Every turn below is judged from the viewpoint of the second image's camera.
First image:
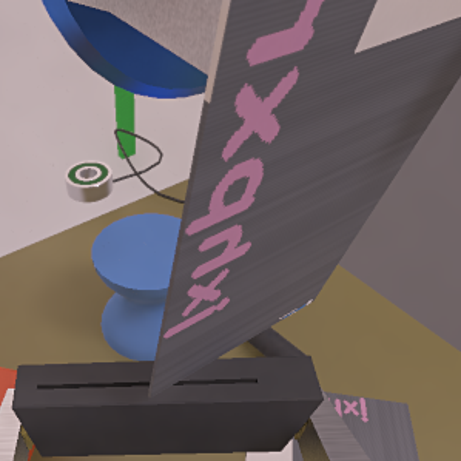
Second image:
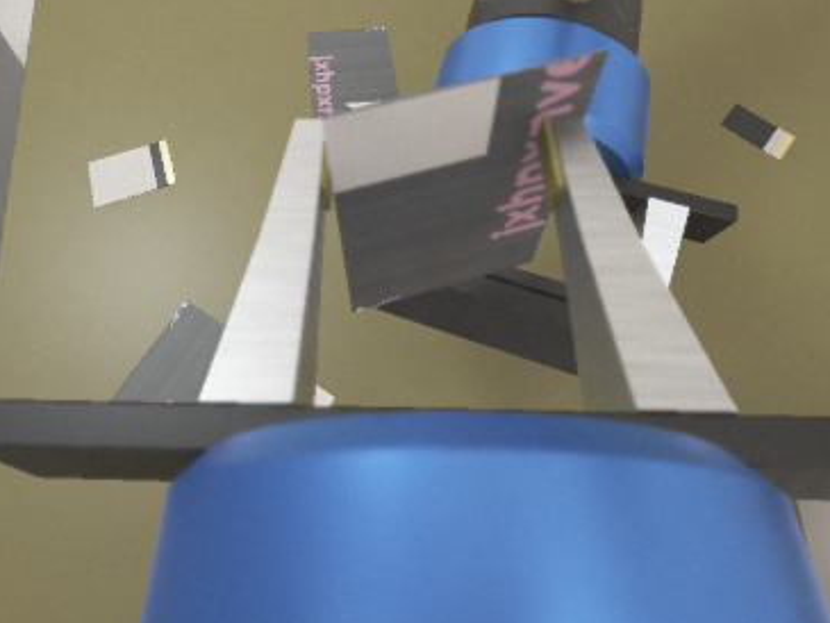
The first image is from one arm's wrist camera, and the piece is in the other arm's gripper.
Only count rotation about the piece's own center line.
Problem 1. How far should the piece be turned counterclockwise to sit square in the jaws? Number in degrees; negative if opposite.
-16.8
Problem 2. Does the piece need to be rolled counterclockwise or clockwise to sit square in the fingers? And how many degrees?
Clockwise, 16.8 degrees
